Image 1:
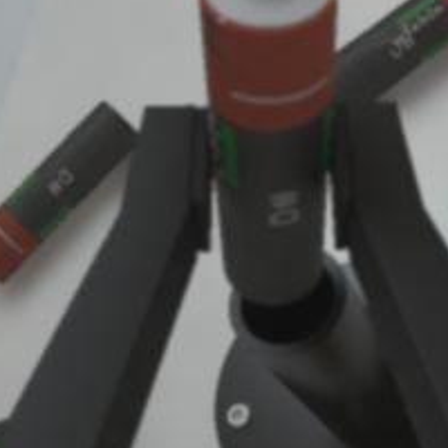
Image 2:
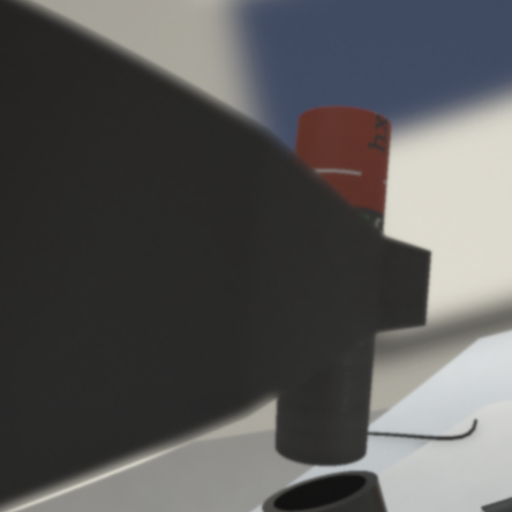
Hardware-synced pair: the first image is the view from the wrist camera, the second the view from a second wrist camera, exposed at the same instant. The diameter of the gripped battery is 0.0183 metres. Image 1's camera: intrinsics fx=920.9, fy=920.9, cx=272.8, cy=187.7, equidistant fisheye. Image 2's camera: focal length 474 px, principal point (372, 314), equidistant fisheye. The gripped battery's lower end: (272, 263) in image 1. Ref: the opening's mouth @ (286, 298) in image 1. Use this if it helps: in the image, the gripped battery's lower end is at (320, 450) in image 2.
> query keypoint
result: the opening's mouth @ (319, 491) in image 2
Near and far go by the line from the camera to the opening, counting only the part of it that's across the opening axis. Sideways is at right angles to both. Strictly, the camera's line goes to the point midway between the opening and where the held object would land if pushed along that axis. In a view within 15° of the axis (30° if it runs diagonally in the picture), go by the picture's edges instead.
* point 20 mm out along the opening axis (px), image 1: (247, 249)
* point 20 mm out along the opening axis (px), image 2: (291, 394)
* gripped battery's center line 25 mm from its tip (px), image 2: (328, 325)
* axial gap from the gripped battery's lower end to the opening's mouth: 7 mm
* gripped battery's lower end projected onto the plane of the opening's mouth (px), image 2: (330, 484)
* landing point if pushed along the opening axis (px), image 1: (286, 280)

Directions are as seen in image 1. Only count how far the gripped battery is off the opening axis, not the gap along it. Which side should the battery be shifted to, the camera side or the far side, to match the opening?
The camera side, 3 mm.

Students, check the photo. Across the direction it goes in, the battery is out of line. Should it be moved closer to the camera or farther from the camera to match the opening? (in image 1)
Closer

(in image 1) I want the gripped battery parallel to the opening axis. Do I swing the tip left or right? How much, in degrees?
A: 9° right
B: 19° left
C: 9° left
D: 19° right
D

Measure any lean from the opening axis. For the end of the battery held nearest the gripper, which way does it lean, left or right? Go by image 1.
right

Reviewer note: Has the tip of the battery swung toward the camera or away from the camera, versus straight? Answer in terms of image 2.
The tip has swung 10° away from the camera.

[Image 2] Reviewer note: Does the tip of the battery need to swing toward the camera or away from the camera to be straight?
The tip needs to swing 10° toward the camera.
